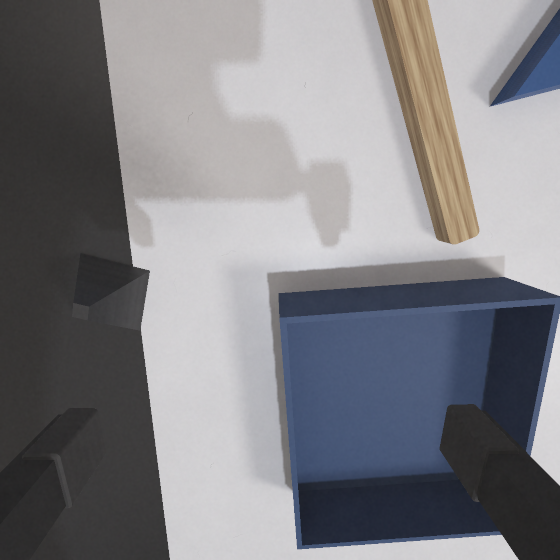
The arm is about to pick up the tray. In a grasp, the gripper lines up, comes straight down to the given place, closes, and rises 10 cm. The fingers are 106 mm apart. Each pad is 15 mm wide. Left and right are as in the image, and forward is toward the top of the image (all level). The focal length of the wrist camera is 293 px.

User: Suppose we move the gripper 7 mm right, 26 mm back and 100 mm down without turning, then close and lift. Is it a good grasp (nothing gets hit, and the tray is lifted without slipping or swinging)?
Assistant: Yes

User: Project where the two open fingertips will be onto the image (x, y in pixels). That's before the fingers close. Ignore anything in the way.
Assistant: [205, 347] and [364, 346]
